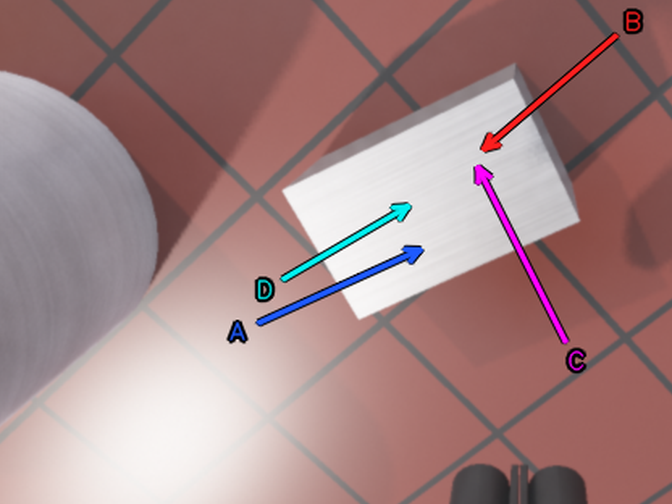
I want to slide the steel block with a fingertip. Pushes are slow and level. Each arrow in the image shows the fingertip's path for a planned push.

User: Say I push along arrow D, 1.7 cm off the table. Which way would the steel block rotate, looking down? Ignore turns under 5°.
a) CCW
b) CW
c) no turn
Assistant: c
